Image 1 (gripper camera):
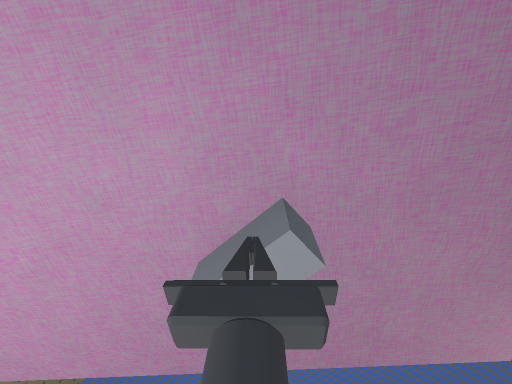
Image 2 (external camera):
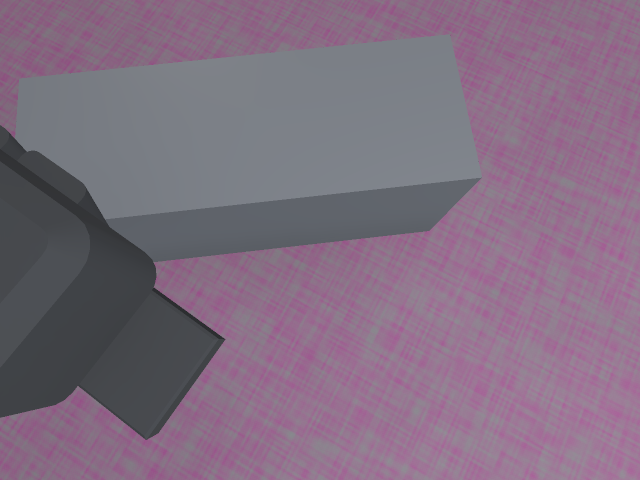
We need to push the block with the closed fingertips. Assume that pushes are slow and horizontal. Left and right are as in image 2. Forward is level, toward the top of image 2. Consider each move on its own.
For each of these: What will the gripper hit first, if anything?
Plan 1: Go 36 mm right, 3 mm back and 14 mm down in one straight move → Nothing
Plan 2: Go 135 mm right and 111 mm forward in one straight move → Nothing
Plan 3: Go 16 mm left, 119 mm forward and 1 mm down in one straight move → Nothing
